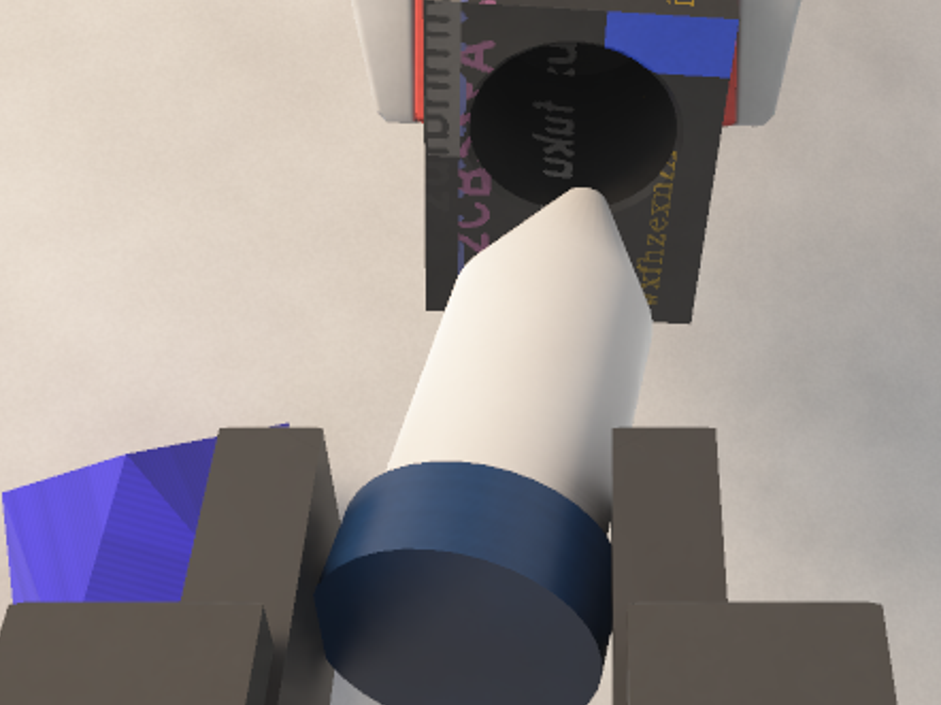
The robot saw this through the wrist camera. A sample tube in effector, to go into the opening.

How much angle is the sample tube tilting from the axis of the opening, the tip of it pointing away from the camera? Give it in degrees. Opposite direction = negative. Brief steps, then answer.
If it were straight, the sample tube would be seen about 40° from end-on
It's seen about 39° from end-on
Its back end leans 40 - 39 = 1° nearer to the camera, so its tip points further from the camera
=> 1
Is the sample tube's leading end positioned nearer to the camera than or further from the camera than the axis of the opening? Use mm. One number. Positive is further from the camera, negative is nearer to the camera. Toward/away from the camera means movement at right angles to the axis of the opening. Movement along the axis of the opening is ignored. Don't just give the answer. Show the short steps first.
Tip at (584, 206), opening at (573, 134)
Gap along the axis ≈ 3.8 mm
Pushed straight in, it lands at (585, 184)
Its miss has a component of 49.8 px further from the camera
Scale that way ≈ 6.98 px/mm
Offset = 49.8 / 6.98 = 7.1 mm
=> 7.1
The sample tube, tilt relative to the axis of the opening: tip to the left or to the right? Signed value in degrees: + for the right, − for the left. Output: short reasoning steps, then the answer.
Tip at (584, 206)
50 mm back along its center line: (485, 542)
If it were straight, that would be at (581, 562)
The difference has a component of 95.8 px to the left
At about 11.02 px/mm, that's 95.8 / 11.02 = 8.7 mm
Its back end leans asin(8.7 / 50) = 10° that way, so its tip points to the right
=> 10
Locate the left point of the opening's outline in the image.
(468, 132)
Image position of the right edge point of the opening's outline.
(677, 136)
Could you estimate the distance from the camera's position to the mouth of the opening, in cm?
17.9 cm
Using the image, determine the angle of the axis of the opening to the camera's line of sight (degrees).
38 degrees
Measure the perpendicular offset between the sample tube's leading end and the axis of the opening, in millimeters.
7.3 mm
